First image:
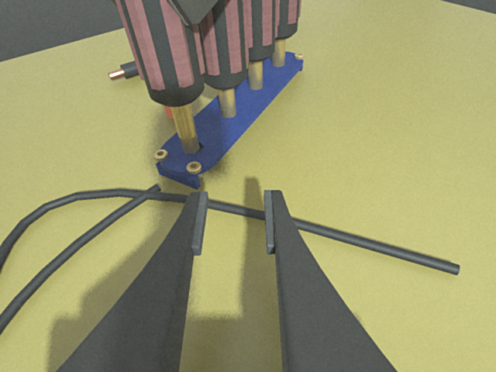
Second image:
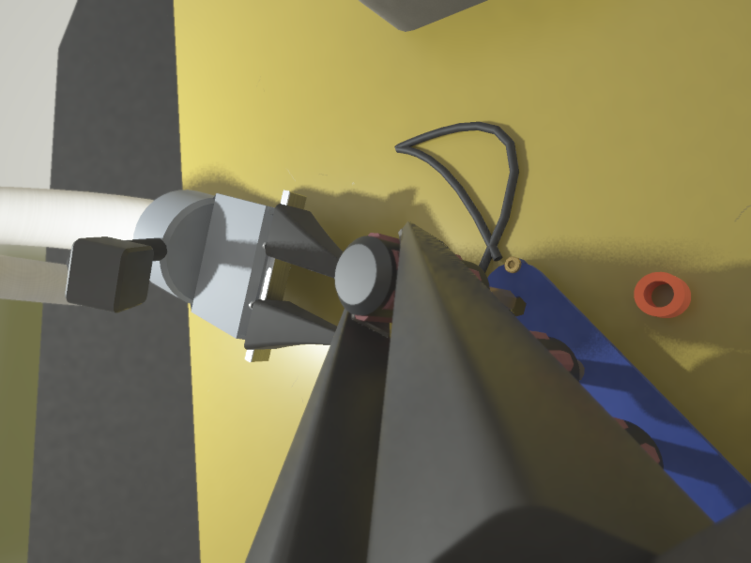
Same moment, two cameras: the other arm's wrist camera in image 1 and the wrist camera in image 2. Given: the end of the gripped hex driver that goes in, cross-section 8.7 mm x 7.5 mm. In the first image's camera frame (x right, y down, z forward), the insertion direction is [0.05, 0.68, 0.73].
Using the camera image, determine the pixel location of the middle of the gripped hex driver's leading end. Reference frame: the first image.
[191, 149]
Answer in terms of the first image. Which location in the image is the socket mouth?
[195, 147]
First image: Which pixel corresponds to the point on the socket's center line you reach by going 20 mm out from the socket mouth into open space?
[187, 113]
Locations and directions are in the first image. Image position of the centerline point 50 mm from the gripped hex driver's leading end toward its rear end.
[167, 49]
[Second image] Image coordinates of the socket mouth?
[516, 306]
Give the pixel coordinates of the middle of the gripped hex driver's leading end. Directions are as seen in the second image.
[507, 300]
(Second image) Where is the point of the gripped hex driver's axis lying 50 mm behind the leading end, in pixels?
[432, 287]
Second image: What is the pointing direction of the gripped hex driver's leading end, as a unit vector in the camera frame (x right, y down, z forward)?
[0.70, 0.12, 0.70]
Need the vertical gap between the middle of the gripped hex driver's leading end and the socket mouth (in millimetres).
1 mm
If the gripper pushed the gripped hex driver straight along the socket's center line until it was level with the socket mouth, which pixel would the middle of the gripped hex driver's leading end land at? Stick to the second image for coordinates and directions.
[509, 301]
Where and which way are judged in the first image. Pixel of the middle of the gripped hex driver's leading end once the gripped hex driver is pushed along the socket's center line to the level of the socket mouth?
[191, 151]
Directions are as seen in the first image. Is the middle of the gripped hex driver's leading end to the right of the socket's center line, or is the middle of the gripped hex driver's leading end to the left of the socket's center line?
left
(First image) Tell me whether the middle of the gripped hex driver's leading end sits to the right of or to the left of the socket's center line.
left
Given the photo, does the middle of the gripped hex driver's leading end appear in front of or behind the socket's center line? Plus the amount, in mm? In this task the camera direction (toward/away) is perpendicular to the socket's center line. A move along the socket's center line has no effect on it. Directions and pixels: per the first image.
in front, 3 mm
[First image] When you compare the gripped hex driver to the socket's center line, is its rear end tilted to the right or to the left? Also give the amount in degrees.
0.0 degrees
